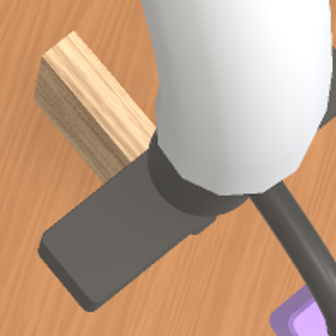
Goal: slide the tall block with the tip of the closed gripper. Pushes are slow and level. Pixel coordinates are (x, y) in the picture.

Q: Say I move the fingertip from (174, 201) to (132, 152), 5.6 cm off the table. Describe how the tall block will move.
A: It slides along with almost no turn.
